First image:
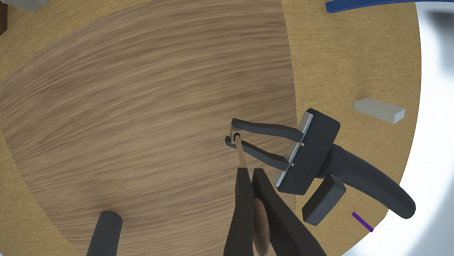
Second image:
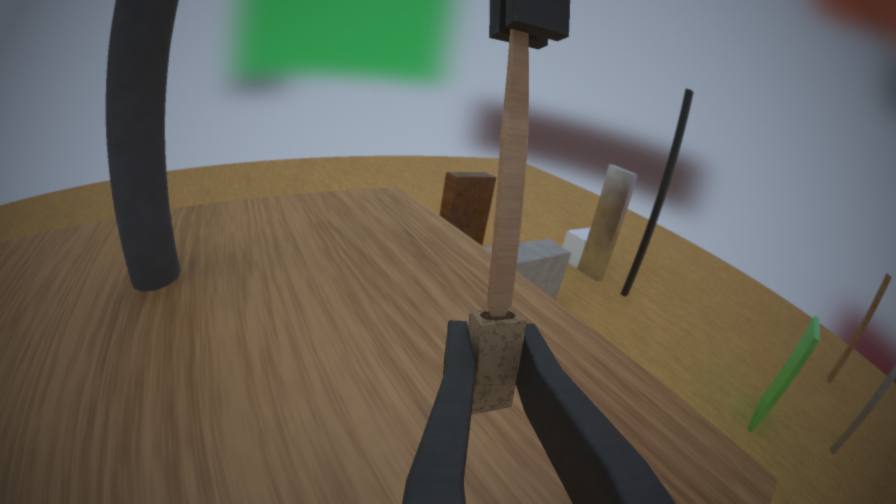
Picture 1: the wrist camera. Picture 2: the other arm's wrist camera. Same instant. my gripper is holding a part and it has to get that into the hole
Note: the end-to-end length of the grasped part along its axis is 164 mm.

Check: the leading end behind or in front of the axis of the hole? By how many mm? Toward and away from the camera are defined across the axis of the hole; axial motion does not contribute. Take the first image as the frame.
0 mm
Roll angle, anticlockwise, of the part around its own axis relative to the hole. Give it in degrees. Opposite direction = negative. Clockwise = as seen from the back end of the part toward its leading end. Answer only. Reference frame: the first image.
0
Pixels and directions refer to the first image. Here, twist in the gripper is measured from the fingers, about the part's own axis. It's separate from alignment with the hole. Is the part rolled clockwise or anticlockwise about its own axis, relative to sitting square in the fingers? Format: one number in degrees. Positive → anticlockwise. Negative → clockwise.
0
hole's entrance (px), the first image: [236, 137]
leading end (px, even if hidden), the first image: [236, 137]
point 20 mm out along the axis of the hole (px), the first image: [238, 143]
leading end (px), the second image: [498, 314]
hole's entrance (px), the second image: [497, 315]
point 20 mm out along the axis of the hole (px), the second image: [504, 261]
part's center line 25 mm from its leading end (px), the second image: [505, 246]
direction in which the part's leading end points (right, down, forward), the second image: [-0.06, 0.96, 0.27]
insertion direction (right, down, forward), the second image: [-0.06, 0.96, 0.27]
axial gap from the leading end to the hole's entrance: 0 mm
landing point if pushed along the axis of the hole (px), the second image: [497, 315]
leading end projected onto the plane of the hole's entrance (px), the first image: [236, 137]
